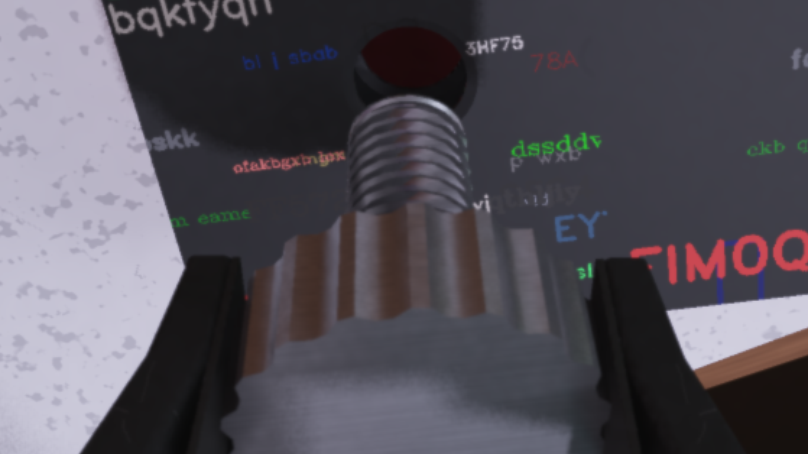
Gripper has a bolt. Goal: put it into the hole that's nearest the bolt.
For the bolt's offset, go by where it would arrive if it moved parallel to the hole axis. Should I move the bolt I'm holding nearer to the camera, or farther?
I should move it nearer.

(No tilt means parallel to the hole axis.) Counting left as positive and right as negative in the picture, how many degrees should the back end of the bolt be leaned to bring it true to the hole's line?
3.5°

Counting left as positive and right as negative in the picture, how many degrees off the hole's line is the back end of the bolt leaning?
-3.5°

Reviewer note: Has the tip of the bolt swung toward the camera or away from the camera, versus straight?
The tip has swung 10.6° toward the camera.

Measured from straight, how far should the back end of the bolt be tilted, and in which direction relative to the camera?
10.6°, toward the camera

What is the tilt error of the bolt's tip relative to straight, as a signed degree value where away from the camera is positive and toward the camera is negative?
-10.6°
